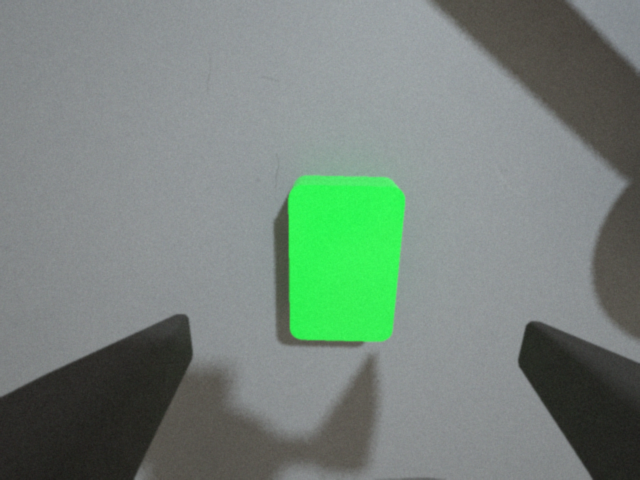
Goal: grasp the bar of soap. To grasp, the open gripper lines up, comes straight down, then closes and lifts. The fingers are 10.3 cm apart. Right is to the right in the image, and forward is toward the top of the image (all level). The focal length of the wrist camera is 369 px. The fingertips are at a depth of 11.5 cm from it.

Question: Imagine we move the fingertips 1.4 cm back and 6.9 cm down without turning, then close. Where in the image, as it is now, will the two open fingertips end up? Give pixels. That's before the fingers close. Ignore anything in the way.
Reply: (241, 279) and (447, 283)

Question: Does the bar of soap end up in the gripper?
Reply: Yes

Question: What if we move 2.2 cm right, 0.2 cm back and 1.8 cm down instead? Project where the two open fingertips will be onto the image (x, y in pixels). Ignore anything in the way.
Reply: (269, 313) and (558, 319)

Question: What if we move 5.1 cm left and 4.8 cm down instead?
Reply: (112, 271) and (347, 275)

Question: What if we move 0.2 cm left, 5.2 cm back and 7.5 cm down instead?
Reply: (246, 336) and (432, 340)
